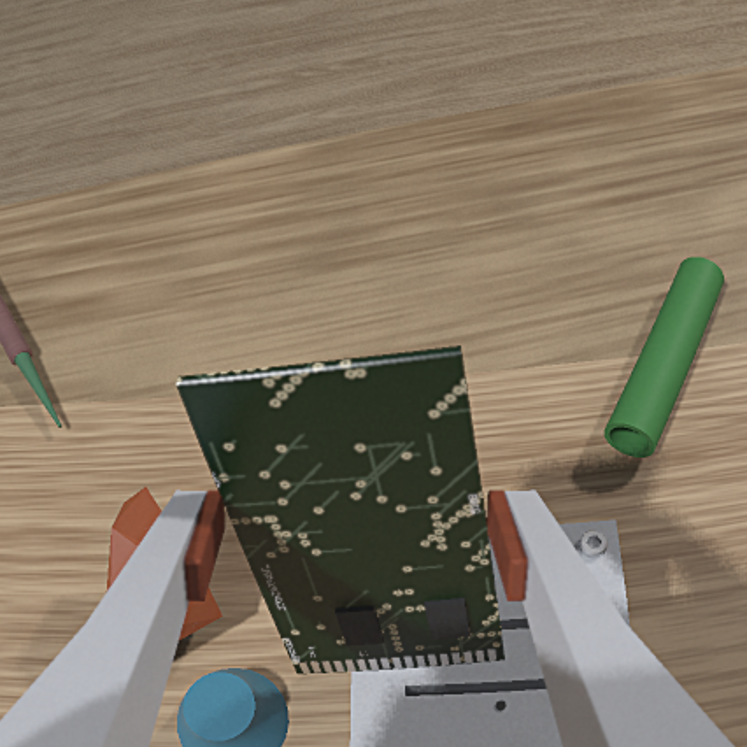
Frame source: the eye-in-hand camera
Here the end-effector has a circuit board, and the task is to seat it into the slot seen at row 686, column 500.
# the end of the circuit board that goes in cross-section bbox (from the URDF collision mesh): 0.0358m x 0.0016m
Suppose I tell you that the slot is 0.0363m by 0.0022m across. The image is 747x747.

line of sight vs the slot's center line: 15°
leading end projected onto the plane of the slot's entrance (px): (405, 696)
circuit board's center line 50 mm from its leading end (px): (343, 468)
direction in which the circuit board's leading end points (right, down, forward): [0.18, 0.84, 0.52]
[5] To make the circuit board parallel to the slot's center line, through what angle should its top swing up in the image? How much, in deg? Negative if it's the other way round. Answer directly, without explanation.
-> -15
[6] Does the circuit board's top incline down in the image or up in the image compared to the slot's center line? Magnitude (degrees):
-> up, 15°
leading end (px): (399, 665)
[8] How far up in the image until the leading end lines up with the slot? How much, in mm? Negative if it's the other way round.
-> 0.9
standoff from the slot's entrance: 21.4 mm
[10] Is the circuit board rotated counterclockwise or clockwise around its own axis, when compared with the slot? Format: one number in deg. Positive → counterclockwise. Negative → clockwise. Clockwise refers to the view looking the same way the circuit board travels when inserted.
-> 0
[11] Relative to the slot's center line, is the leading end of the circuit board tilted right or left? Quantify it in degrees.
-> right, 5°
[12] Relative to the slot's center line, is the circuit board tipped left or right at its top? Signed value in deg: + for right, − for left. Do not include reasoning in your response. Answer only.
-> -5
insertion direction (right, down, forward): [0.09, 0.67, 0.73]
